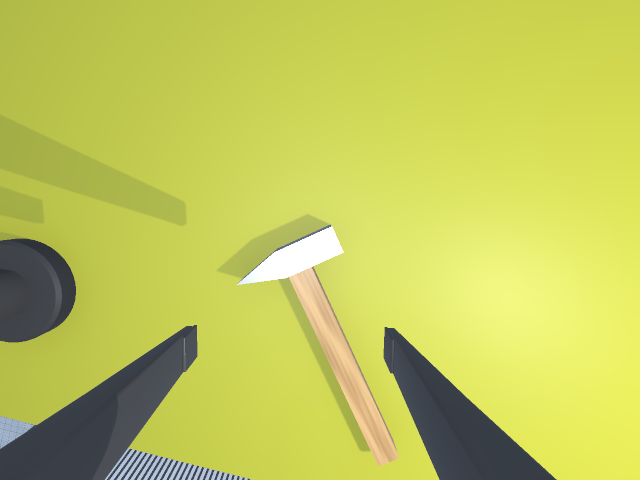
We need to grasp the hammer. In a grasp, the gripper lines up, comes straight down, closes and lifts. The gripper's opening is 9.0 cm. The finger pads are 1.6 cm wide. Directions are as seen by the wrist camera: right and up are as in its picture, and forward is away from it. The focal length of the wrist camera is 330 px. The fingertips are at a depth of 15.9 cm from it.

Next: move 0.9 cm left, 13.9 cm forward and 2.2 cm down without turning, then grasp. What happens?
It's held firmly, and lifts cleanly.
